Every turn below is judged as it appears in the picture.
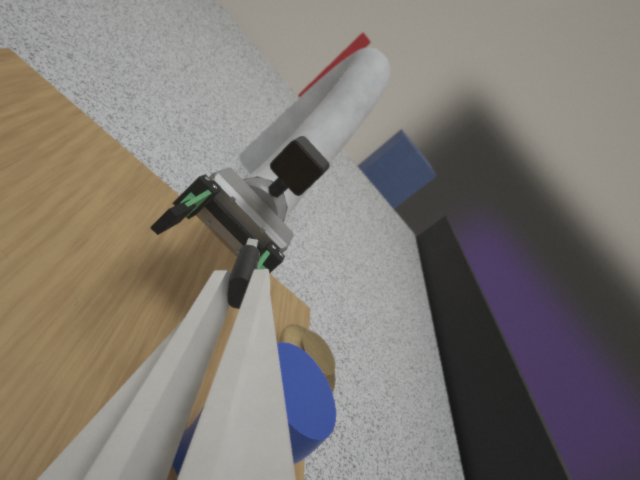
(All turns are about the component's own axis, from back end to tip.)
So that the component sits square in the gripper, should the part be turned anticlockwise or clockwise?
Anticlockwise

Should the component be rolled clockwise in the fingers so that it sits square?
No
